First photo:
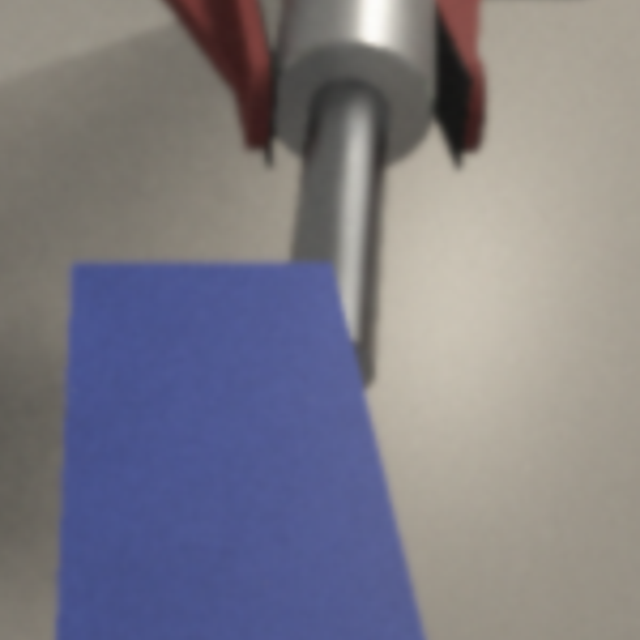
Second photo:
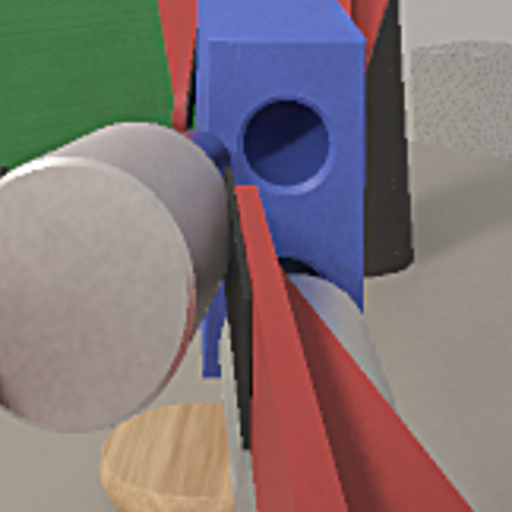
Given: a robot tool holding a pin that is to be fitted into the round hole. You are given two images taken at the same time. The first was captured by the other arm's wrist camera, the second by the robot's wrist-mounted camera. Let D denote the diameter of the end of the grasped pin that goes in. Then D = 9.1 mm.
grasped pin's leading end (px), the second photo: x=196, y=166
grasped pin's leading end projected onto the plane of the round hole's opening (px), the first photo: x=334, y=407
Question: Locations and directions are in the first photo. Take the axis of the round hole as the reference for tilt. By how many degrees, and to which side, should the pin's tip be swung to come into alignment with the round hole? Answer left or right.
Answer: 12 degrees, right
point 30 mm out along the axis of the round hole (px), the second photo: x=318, y=242
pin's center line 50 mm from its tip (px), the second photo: x=110, y=250
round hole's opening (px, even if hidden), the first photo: x=194, y=400
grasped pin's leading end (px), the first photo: x=325, y=368
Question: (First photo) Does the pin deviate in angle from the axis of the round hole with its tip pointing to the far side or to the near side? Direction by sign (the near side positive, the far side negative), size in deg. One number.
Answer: -10
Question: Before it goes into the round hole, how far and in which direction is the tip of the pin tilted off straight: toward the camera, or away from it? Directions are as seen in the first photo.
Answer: 10° away from the camera
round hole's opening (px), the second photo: x=287, y=145
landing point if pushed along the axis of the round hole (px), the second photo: x=195, y=151
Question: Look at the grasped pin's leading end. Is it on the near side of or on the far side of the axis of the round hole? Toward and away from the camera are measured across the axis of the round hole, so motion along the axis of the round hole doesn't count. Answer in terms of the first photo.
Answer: far side
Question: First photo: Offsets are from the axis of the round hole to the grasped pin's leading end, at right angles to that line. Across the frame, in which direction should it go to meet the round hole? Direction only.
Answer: left
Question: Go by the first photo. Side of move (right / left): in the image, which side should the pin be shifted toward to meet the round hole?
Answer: Left
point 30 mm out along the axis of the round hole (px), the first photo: x=180, y=224
